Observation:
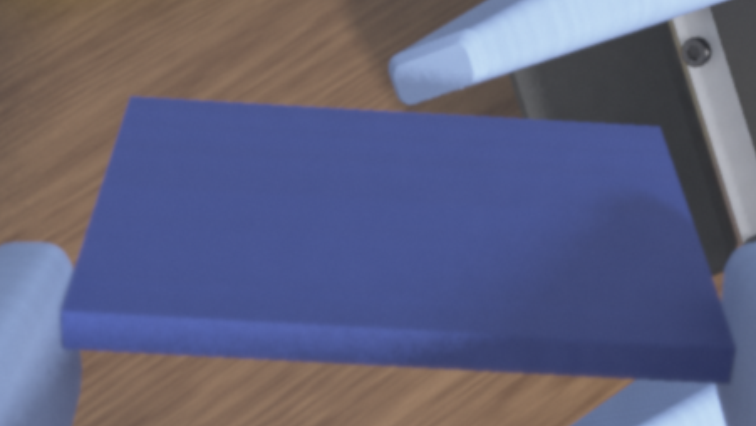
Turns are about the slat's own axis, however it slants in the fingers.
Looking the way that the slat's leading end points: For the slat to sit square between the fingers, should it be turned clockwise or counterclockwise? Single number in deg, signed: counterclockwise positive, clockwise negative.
4
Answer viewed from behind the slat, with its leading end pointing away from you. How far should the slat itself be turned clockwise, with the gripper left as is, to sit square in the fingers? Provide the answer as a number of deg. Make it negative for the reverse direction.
-4
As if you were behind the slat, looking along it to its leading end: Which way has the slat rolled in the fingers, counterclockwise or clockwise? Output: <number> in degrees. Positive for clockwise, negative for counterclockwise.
4
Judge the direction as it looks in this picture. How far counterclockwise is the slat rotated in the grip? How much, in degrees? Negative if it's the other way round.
-4
